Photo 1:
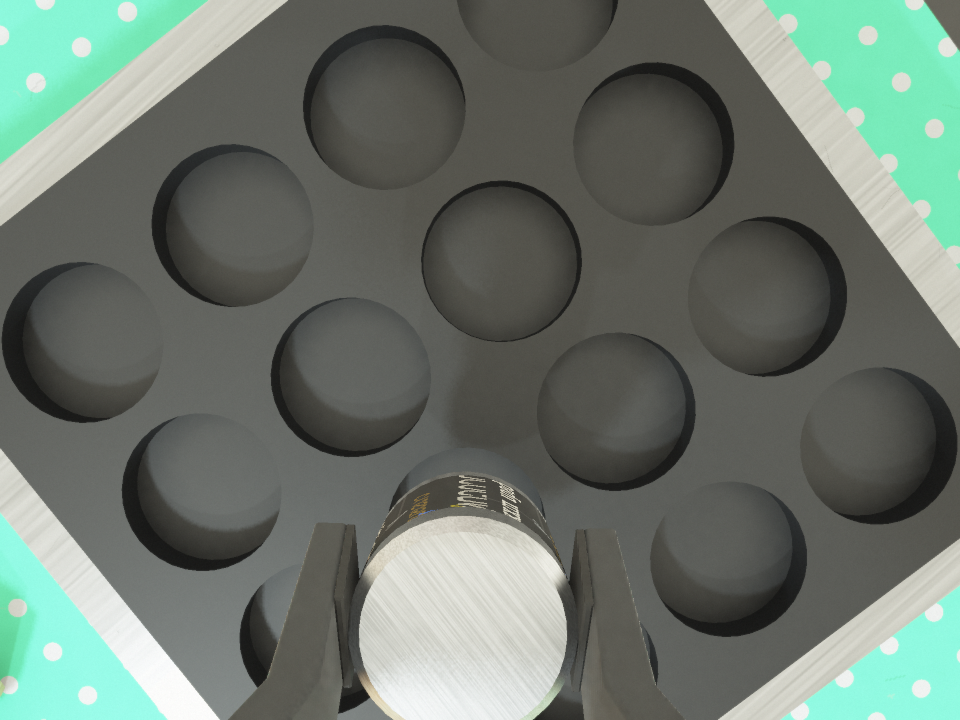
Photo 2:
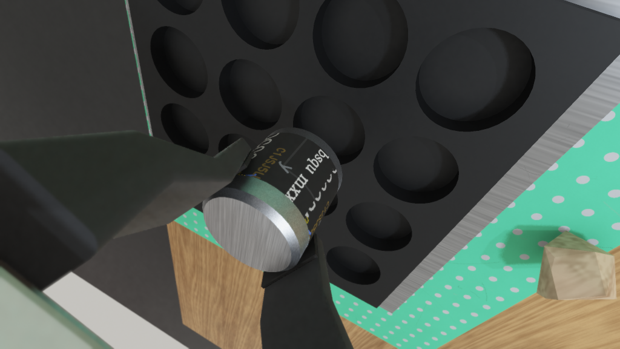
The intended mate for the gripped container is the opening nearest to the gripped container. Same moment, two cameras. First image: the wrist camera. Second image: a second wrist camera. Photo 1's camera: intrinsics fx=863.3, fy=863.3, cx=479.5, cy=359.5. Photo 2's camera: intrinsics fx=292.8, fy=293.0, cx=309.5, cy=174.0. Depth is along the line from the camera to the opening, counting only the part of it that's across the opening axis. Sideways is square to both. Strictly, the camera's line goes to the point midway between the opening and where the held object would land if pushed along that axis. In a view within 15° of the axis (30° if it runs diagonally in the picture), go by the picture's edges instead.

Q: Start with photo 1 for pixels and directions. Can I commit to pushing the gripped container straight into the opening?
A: Yes. It's lined up and straight, so push it straight in.

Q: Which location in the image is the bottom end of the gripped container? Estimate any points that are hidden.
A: (465, 557)

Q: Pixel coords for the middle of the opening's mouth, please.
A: (466, 526)

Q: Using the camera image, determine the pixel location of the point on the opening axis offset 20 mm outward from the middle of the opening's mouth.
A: (466, 549)

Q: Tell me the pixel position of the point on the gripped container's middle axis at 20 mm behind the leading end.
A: (464, 589)

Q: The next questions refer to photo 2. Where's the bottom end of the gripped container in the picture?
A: (302, 164)

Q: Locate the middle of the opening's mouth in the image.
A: (327, 132)

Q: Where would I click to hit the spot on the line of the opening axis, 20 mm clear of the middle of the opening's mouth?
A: (310, 154)

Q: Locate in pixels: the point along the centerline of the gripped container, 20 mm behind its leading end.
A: (279, 194)

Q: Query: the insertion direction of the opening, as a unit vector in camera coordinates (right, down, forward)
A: [0.41, -0.57, 0.72]

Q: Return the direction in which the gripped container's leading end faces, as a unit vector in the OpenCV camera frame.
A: [0.41, -0.57, 0.72]

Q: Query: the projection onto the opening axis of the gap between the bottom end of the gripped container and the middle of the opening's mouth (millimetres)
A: 27.6 mm

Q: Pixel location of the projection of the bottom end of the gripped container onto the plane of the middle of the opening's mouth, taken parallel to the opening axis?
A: (327, 133)

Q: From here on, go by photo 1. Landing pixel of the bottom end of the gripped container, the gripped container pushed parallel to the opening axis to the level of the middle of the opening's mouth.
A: (465, 524)

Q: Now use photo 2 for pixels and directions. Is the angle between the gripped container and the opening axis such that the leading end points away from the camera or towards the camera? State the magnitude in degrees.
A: 0°
